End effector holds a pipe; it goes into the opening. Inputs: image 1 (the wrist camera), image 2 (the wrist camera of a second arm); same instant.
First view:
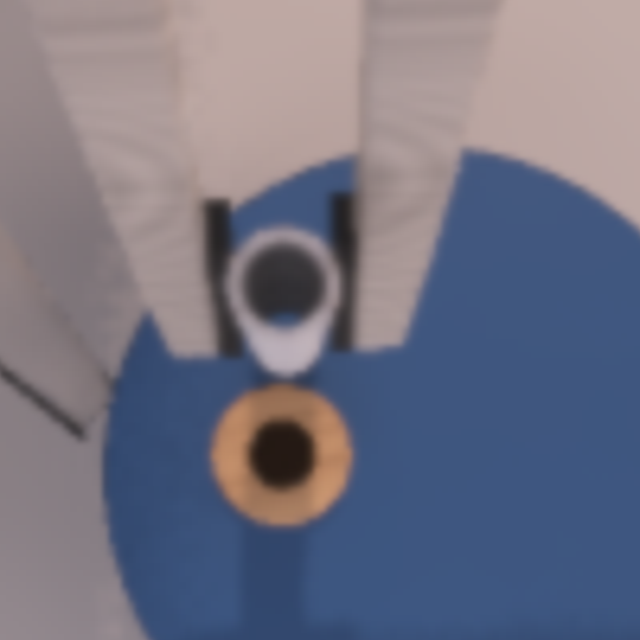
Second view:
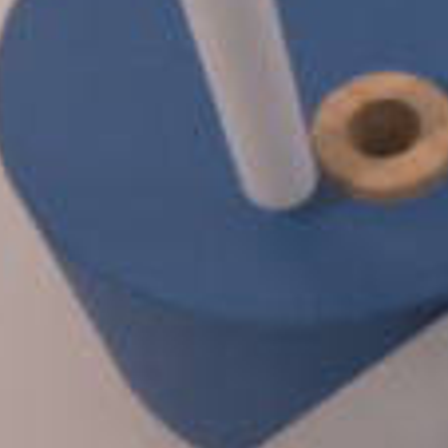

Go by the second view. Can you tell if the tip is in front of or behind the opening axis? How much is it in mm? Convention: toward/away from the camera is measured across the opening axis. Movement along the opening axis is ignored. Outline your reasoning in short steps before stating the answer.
Tip at (280, 179), opening at (384, 128)
Gap along the axis ≈ 1.4 mm
Pushed straight in, it lands at (282, 186)
Its miss has a component of 36.4 px toward the viewer
Scale that way ≈ 7.37 px/mm
Offset = 36.4 / 7.37 = 4.9 mm
So: In front, 4.9 mm
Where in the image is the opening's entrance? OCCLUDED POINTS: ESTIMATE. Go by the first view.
(281, 455)
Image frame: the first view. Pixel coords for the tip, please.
(286, 339)
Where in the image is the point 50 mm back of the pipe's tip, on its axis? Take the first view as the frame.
(285, 317)
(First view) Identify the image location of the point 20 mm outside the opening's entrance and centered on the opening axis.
(280, 458)
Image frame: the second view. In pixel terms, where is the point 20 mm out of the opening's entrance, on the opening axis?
(364, 8)
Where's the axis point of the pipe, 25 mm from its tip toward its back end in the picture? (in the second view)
(235, 26)
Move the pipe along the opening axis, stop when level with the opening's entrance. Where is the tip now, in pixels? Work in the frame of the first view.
(286, 340)
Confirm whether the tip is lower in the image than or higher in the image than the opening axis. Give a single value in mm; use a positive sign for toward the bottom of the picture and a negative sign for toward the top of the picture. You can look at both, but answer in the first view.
-13.1
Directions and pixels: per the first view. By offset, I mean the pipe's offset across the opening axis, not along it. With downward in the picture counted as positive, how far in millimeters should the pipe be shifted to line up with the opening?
+13.1 mm
